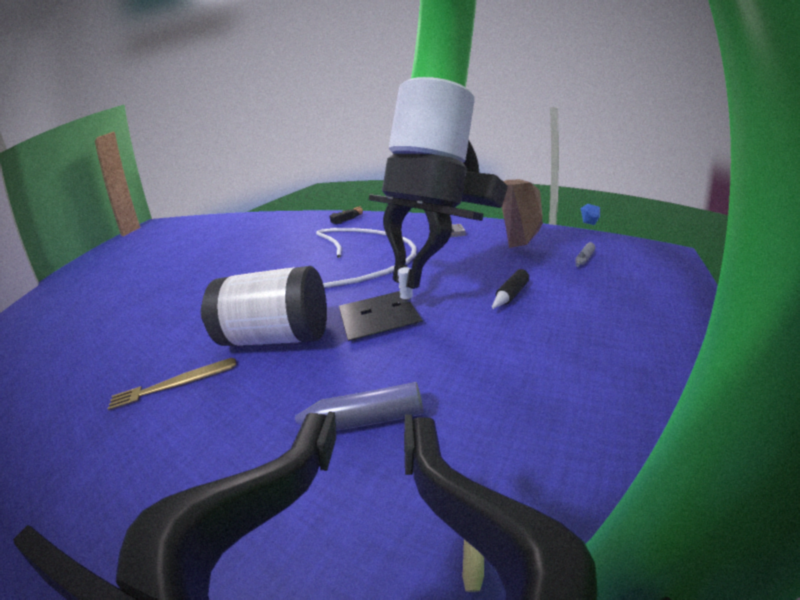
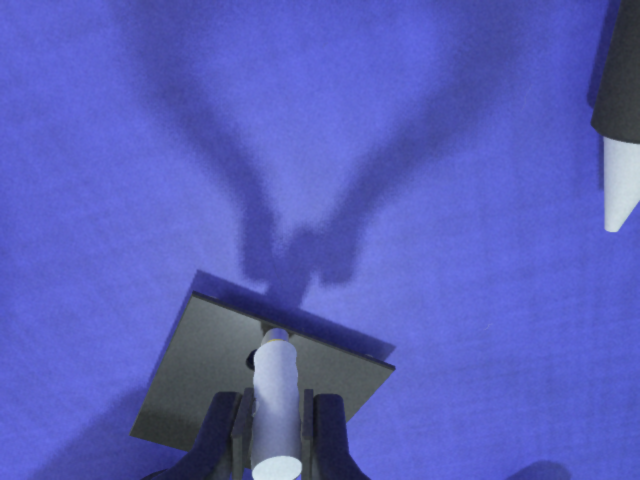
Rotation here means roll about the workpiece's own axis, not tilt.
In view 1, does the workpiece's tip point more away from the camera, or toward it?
away
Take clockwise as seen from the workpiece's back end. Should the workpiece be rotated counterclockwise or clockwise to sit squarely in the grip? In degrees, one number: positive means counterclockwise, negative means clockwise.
+23
